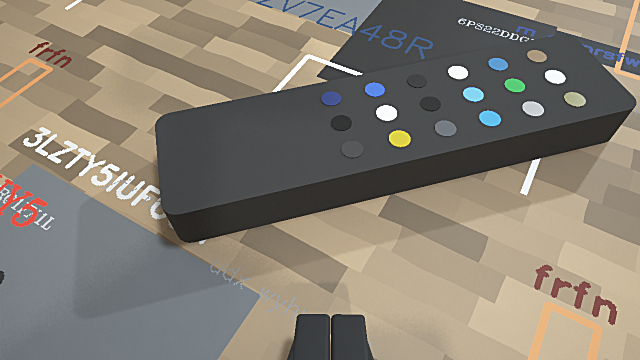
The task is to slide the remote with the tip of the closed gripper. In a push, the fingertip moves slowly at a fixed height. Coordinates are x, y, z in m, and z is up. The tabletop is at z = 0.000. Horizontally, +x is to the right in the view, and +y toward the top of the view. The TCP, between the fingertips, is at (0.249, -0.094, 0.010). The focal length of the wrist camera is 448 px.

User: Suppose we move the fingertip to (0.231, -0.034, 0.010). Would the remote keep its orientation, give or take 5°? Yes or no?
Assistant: No
